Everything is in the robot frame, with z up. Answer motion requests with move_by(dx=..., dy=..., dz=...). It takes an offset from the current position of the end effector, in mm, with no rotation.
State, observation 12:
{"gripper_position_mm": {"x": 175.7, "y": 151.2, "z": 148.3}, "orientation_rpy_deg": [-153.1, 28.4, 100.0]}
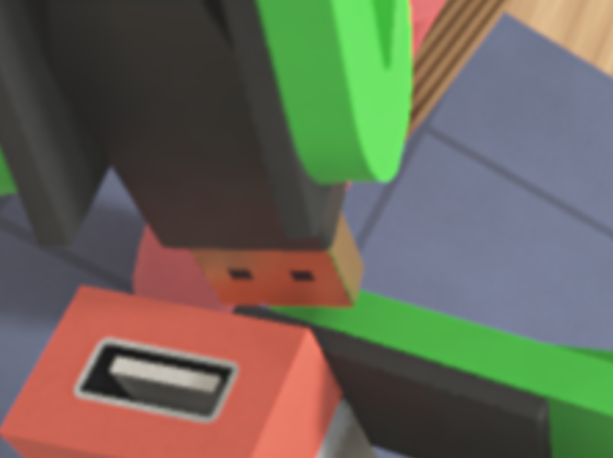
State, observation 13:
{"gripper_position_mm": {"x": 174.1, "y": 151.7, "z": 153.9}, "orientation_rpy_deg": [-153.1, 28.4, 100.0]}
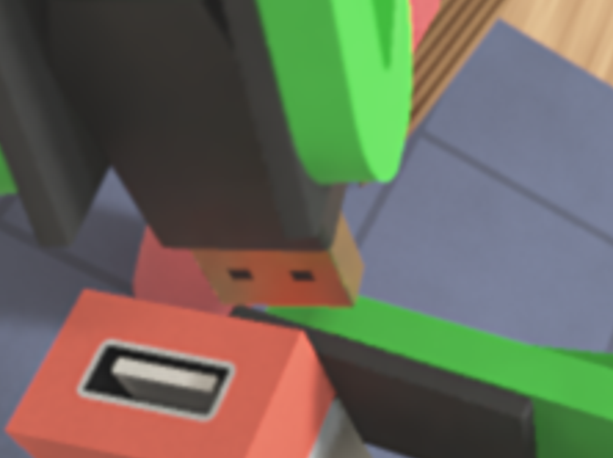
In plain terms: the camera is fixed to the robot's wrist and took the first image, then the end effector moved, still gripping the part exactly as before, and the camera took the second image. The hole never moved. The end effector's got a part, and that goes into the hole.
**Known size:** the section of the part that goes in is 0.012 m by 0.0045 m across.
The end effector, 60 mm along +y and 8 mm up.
move_by(dx=0.0, dy=60.0, dz=8.0)
